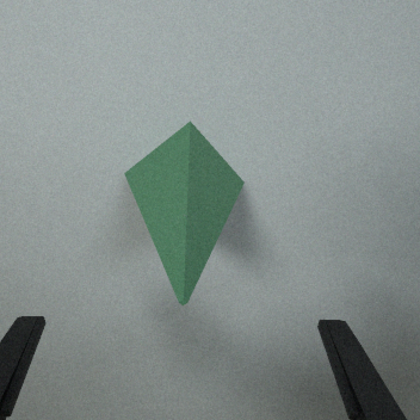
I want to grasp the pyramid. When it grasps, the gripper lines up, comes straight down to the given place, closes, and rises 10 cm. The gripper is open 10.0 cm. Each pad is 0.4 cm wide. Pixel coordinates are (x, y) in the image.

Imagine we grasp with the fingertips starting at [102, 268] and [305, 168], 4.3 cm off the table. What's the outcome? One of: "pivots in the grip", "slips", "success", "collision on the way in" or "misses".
success
